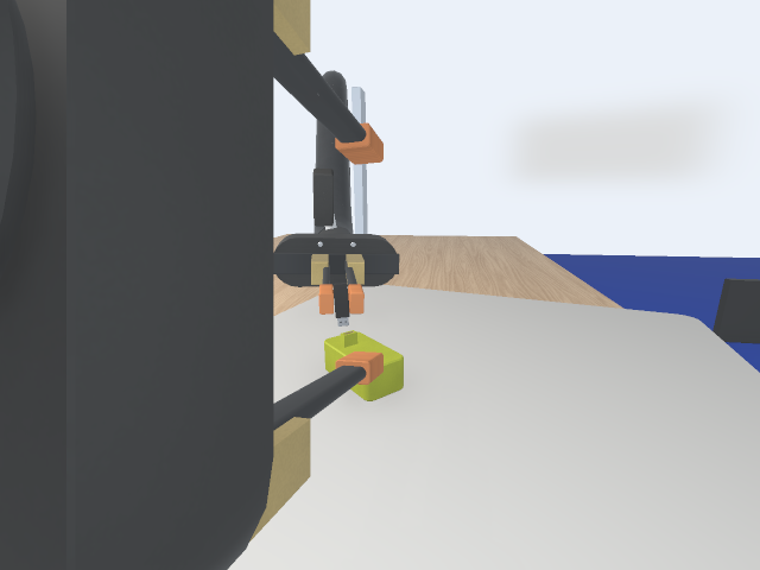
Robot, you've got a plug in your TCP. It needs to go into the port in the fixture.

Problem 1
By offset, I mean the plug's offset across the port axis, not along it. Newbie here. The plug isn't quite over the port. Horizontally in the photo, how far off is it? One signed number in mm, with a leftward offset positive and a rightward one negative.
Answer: +3.8 mm
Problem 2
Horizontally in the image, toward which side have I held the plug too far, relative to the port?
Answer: The left.
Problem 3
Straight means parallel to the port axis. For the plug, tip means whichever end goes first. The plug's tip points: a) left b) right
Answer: b
